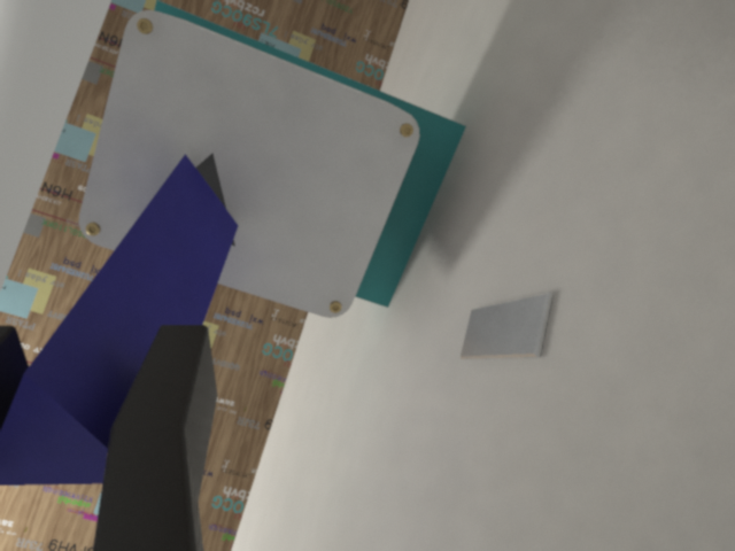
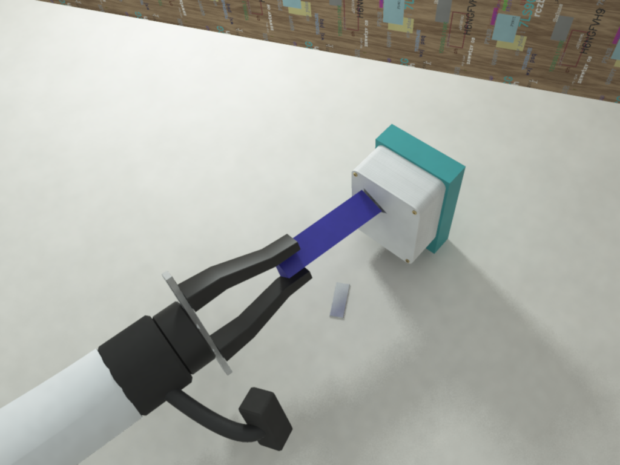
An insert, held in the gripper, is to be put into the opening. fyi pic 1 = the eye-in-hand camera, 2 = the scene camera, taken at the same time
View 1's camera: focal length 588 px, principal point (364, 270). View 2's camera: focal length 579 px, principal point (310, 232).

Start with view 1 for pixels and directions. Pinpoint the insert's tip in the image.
(192, 202)
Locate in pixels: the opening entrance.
(196, 205)
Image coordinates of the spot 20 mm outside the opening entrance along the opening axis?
(185, 220)
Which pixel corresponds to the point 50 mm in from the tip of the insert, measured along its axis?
(150, 276)
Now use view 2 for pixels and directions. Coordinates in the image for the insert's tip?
(370, 204)
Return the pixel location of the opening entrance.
(371, 203)
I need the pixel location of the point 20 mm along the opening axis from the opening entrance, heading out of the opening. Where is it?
(358, 216)
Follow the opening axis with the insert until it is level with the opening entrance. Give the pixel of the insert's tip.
(372, 202)
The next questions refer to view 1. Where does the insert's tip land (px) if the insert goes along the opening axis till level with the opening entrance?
(193, 201)
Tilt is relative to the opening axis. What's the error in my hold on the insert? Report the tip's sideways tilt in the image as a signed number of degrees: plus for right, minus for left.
3.2°
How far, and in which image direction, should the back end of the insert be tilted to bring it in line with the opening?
3.2° to the right
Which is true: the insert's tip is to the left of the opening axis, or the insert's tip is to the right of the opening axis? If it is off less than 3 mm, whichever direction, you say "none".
none
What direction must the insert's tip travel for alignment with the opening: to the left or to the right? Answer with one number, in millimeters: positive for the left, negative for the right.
-0.9
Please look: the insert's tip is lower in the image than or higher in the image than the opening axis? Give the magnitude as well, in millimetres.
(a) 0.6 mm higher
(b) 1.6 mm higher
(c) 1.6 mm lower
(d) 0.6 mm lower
b
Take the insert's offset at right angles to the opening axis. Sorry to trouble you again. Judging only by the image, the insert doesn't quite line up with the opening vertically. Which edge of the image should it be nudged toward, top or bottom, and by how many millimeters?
Bottom, 1.6 mm
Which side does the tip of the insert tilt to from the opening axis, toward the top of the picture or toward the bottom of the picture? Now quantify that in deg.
Up, 9.5°
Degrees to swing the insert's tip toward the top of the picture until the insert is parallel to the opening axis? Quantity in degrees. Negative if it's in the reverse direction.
-9.5
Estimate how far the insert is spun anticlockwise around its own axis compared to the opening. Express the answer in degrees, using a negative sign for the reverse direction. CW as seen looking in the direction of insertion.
21.1
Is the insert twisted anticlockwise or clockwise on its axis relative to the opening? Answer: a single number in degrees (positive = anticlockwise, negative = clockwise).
21.1
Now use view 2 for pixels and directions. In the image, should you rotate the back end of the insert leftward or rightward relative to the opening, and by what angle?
Rightward, 9.0°
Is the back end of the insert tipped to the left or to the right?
left
